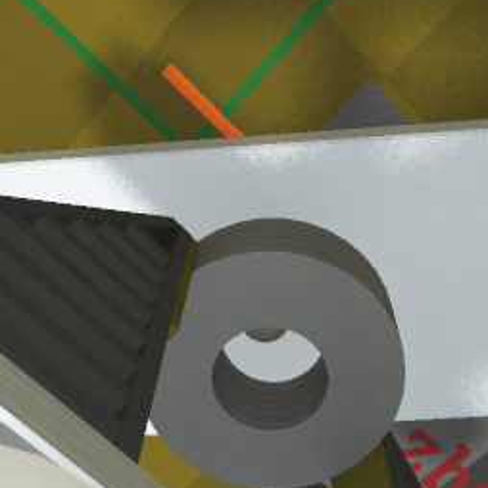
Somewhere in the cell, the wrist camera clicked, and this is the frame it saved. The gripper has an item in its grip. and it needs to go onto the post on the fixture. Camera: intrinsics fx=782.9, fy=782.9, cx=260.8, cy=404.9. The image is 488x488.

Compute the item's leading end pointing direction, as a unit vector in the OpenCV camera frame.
[0.04, -0.50, 0.87]
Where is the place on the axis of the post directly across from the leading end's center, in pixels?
(264, 337)
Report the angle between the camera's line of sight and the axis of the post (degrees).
24 degrees
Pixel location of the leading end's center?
(273, 335)
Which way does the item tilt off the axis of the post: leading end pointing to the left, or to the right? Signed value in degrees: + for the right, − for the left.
2
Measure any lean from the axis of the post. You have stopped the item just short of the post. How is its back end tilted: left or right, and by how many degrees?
Left, 2°
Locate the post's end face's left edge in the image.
(250, 324)
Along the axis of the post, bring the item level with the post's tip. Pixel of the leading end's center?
(272, 322)
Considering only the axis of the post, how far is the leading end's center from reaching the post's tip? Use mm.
5.9 mm
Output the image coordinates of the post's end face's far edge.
(265, 337)
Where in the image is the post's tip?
(265, 324)
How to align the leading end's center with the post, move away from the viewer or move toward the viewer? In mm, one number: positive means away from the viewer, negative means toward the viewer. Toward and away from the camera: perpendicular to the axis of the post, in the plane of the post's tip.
0.3
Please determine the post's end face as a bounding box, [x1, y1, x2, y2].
[250, 310, 279, 337]
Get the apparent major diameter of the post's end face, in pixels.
29 px
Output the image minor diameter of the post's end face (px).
27 px
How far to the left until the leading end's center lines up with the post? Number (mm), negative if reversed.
1.5
